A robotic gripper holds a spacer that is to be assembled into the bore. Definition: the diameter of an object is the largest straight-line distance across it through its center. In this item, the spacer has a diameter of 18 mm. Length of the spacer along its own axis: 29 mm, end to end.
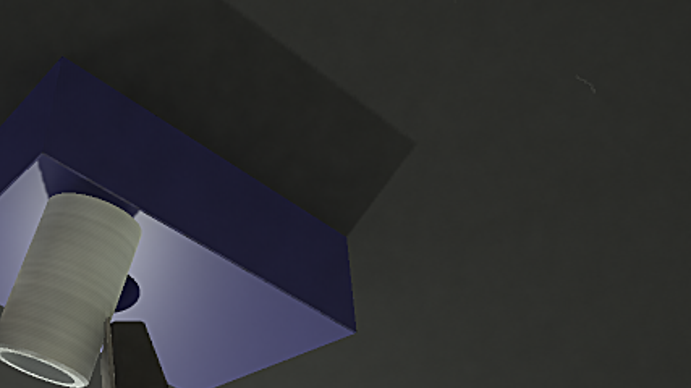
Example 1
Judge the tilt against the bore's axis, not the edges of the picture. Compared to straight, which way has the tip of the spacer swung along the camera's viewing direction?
Toward the camera

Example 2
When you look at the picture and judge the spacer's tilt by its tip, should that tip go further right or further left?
The tip should go further left.

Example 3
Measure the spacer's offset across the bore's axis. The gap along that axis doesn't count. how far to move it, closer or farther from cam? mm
farther, 27.5 mm

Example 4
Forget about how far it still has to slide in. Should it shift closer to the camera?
No

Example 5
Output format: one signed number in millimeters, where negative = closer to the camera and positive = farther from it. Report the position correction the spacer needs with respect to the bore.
27.5
